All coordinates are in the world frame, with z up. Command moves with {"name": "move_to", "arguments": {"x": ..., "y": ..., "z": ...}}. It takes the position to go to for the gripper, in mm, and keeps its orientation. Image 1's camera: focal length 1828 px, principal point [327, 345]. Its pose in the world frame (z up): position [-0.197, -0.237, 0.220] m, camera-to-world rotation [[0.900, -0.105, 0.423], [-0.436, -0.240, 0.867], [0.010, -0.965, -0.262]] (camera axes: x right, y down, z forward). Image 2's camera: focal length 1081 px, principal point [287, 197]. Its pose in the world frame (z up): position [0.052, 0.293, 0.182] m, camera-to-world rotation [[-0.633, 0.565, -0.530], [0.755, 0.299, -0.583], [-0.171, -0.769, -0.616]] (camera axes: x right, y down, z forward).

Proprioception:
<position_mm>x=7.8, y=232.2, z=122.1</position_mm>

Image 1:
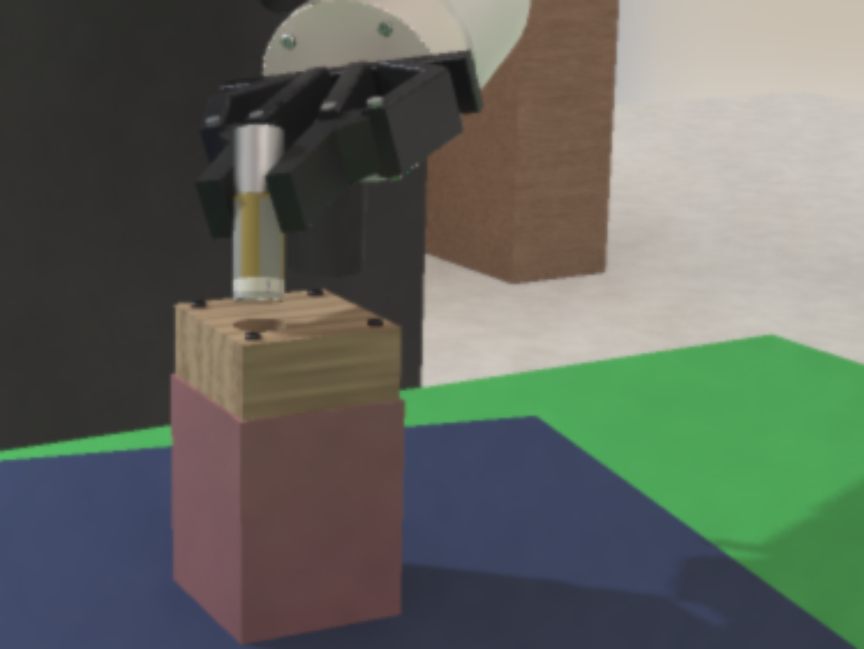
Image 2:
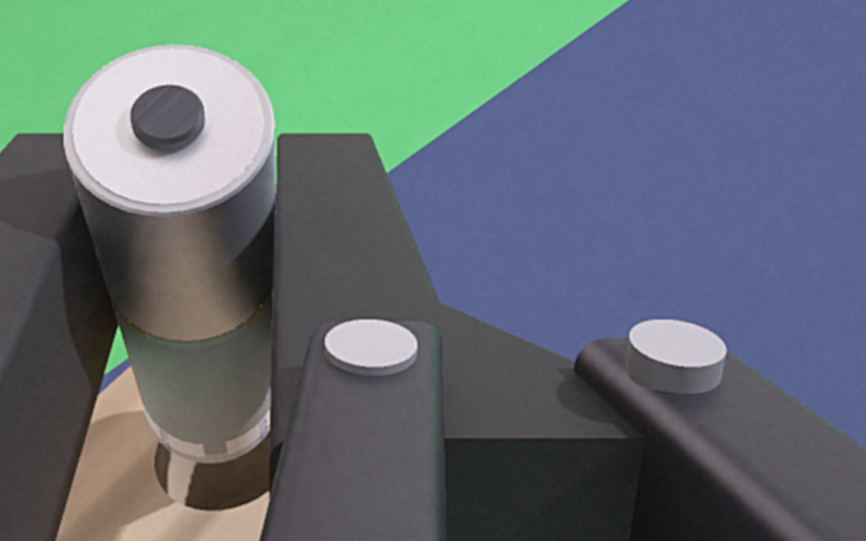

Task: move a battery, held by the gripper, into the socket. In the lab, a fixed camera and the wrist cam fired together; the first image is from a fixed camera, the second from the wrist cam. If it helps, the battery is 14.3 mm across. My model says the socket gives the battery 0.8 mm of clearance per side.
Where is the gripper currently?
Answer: x=7.8, y=232.2, z=122.1
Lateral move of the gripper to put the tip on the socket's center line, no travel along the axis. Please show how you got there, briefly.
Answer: Now at x=7.8, y=232.2, z=122.1
Move by x=0.9, y=0.7, z=0.0
x: 7.8 + 0.9 = 8.7
y: 232.2 + 0.7 = 232.9
z: 122.1 + 0.0 = 122.1
So: {"name": "move_to", "arguments": {"x": 8.7, "y": 232.9, "z": 122.1}}
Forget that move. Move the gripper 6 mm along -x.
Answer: {"name": "move_to", "arguments": {"x": 1.8, "y": 232.2, "z": 122.1}}
